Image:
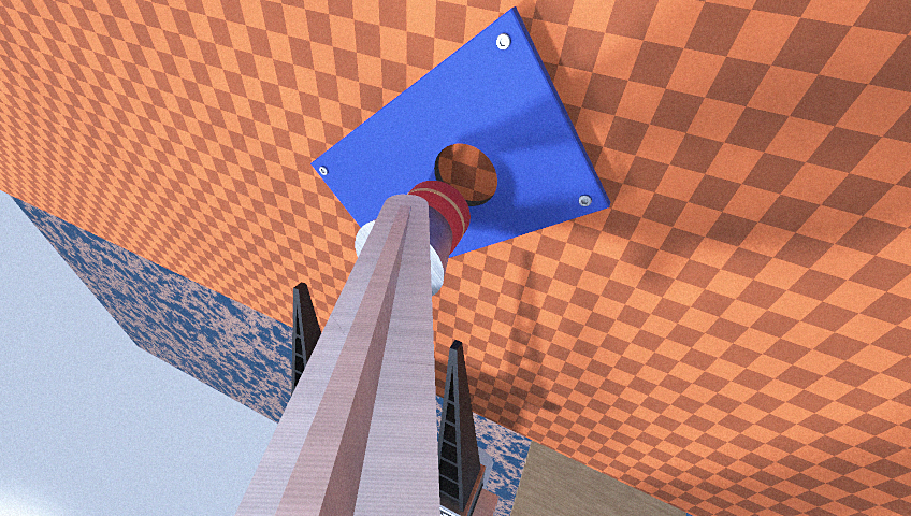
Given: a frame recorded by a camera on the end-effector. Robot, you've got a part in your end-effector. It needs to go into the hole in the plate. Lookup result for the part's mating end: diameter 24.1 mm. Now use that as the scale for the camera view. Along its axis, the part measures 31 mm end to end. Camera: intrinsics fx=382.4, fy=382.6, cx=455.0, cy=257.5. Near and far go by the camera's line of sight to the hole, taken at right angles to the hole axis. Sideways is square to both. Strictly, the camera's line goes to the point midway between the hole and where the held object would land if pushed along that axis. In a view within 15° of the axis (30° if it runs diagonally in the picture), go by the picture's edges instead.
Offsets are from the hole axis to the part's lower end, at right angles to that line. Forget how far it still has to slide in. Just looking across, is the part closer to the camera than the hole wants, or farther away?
farther away
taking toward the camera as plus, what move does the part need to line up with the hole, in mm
+10.6 mm
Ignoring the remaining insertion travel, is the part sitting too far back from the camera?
Yes.
